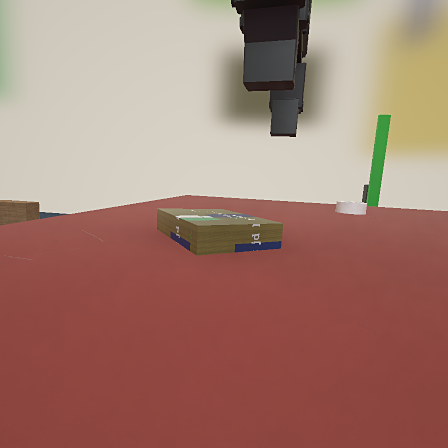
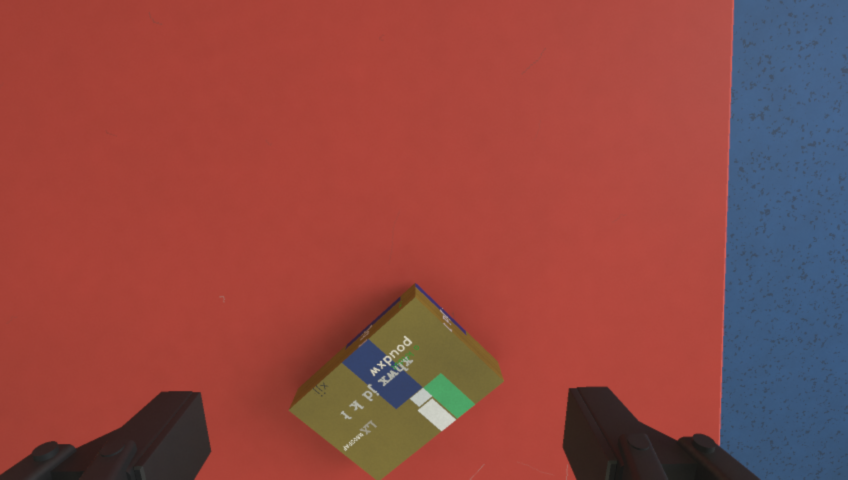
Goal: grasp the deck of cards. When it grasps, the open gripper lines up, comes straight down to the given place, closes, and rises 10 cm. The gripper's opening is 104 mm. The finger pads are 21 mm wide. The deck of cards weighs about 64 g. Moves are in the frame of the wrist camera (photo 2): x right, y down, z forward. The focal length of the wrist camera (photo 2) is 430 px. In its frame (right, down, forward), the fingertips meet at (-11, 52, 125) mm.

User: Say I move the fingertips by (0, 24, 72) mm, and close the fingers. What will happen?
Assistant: The fingers miss it, and close on air.

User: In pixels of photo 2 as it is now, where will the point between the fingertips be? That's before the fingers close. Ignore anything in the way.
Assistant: (401, 406)

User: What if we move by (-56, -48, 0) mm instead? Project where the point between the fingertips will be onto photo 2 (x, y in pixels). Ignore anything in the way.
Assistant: (193, 253)

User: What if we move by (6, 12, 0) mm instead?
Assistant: (406, 460)

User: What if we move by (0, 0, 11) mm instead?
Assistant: (389, 404)

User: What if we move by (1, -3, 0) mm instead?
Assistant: (388, 409)
